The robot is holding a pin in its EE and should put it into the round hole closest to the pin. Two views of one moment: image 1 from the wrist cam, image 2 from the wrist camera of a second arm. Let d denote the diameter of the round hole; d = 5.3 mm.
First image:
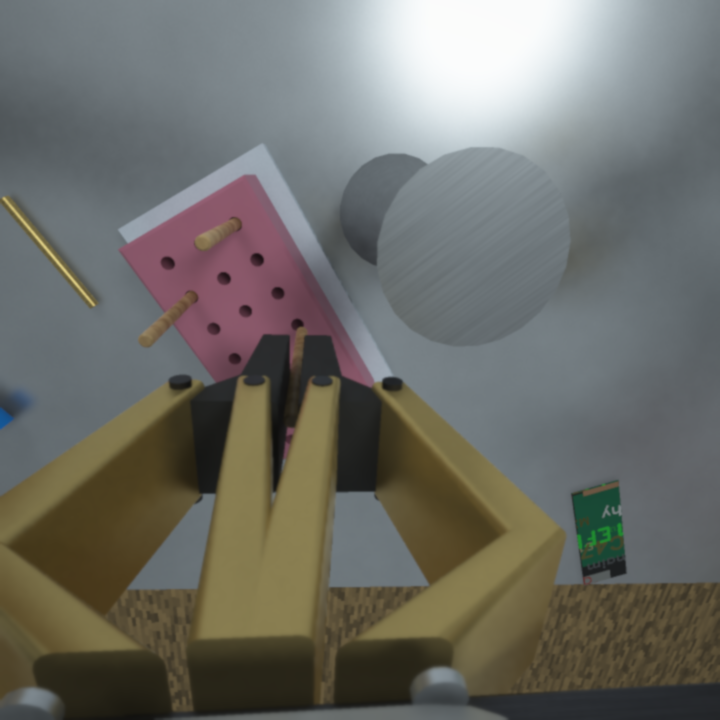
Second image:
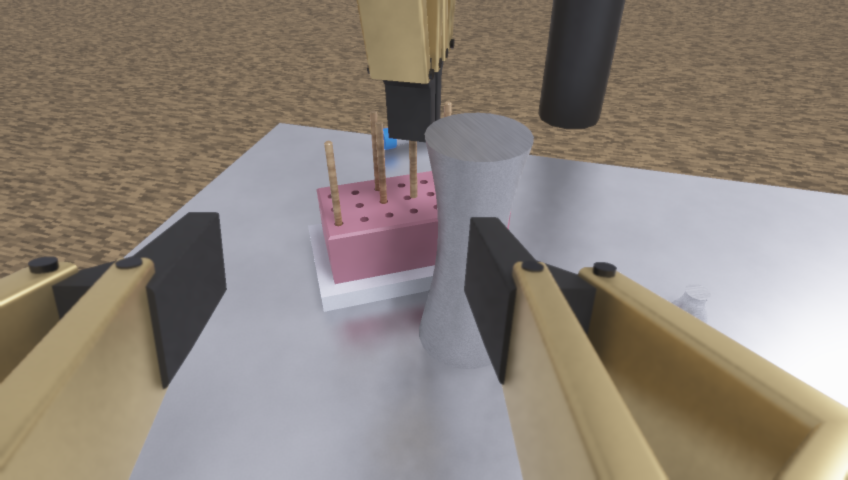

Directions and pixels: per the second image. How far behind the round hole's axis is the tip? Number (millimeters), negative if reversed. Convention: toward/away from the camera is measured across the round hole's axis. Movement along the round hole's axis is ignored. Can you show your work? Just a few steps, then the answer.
The second image: tip at (413, 197), round hole at (413, 211)
The first image: tip at (302, 331), round hole at (297, 324)
Let g be the gap along the axis, d the offset away from the second image's camera, and s the offset to the right in the second image
s ≈ 0.2 mm
In the second image it looks 8.1 mm out along the axis: 0.82 g + 0.57 d = 8.1
In the first image it looks 2.1 mm across the axis (right is positive): -0.91 d - 0.41 s = 2.1
Solving: g = 11.5 mm, d = -2.4 mm
Answer: -2.4
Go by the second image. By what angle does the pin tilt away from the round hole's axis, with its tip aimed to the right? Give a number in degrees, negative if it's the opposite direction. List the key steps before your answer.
Tip at (413, 197)
30 mm back along its center line: (412, 150)
If it were straight, that would be at (412, 150)
The difference has a component of 0.0 px to the left
At about 1.84 px/mm, that's 0.0 / 1.84 = 0.0 mm
Its tail end leans asin(0.0 / 30) = 0° that way
Answer: 0
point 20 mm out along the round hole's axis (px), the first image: (295, 341)
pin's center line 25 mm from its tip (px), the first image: (299, 355)
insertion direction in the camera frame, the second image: [0.01, 0.78, 0.62]
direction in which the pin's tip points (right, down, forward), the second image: [0.01, 0.78, 0.62]
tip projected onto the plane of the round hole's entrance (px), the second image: (414, 213)
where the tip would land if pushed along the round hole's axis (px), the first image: (303, 322)
